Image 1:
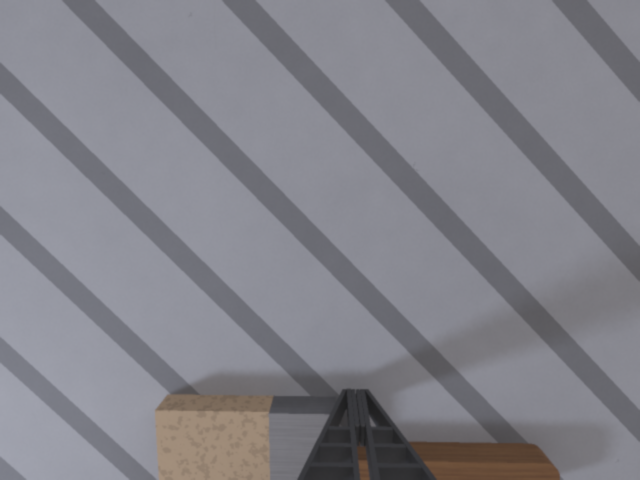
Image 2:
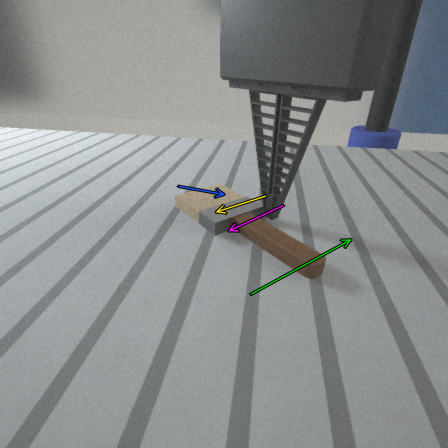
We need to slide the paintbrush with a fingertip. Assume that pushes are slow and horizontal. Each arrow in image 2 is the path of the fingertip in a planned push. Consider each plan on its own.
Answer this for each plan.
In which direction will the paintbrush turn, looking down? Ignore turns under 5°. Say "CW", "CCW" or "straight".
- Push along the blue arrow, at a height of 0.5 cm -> CW
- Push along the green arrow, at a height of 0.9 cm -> CCW
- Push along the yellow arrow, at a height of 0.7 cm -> CCW
